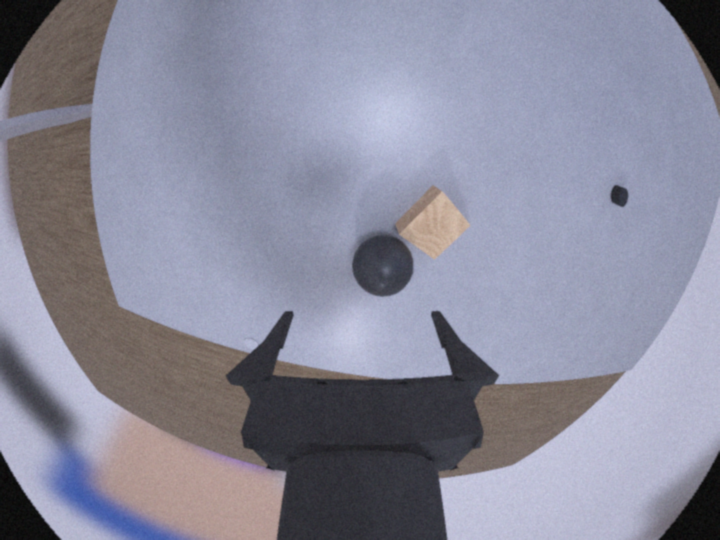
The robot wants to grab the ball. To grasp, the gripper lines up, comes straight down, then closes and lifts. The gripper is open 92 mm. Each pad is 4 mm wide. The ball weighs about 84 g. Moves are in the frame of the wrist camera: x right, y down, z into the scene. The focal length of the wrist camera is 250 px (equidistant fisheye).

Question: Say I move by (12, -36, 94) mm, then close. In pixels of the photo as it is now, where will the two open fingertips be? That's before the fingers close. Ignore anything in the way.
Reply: (328, 263) and (416, 262)

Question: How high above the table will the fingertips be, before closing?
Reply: 35 mm

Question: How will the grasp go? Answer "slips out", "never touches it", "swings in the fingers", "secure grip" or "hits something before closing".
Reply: secure grip
